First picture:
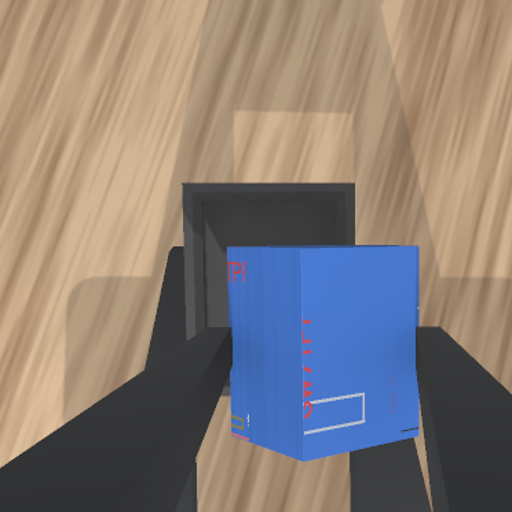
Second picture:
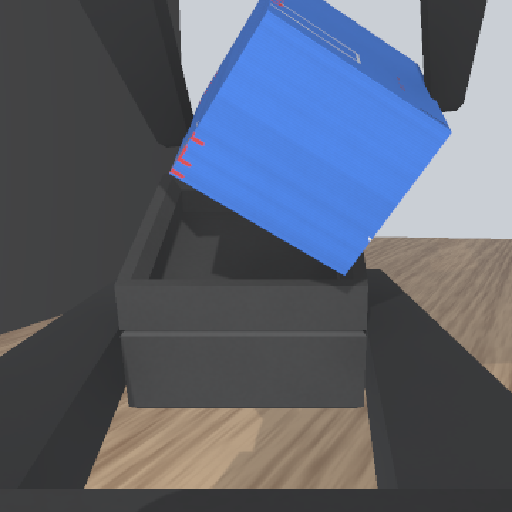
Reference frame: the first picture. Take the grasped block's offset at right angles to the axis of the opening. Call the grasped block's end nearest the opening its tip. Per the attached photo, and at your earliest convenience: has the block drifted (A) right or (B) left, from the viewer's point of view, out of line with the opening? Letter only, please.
A
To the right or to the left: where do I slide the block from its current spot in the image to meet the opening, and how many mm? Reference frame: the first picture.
To the left, 3.4 mm
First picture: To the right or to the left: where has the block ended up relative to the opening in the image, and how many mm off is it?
To the right, 3.4 mm
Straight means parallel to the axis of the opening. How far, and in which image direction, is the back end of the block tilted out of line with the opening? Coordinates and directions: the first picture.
33° to the right
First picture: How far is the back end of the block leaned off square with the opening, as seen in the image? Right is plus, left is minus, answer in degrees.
33°
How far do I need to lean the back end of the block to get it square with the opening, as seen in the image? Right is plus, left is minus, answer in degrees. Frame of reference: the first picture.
-33°
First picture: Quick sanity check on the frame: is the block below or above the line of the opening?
Below
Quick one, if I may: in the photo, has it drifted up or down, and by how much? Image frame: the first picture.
Down, 9.3 mm
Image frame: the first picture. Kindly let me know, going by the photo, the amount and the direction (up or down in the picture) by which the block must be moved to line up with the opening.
Up, 9.3 mm
